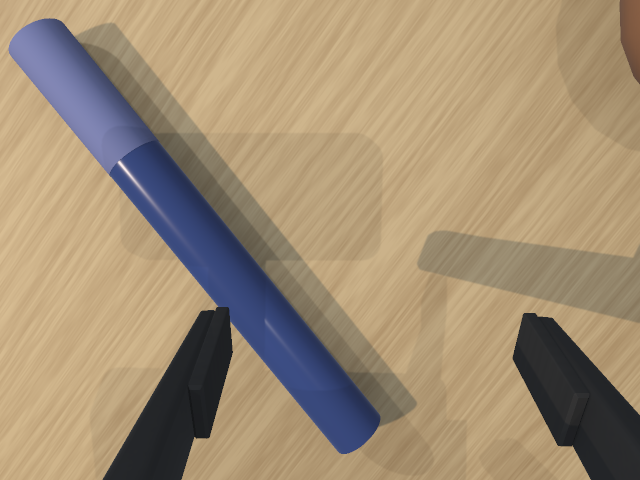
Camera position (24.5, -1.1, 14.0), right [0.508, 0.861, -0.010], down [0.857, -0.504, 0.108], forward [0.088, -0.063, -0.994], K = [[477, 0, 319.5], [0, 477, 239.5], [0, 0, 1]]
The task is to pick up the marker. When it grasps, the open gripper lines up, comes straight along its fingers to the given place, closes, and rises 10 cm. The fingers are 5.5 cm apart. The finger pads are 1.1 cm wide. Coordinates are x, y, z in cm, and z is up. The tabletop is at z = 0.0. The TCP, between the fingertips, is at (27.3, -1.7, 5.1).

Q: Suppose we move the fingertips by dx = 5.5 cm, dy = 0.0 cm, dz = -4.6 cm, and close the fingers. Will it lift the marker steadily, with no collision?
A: No.

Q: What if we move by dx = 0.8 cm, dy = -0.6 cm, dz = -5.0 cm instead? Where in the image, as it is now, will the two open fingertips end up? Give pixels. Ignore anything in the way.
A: (262, 312) and (446, 316)

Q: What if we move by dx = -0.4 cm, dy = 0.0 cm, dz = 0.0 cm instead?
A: (219, 310) and (505, 316)

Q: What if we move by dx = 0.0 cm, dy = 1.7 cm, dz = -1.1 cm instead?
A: (310, 274) and (569, 279)

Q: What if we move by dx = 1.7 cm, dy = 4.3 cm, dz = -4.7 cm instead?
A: (418, 257) and (609, 260)

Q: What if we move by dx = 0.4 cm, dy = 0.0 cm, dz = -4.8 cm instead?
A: (269, 292) and (457, 296)

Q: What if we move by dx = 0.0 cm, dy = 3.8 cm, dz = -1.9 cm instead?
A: (388, 223) and (630, 227)
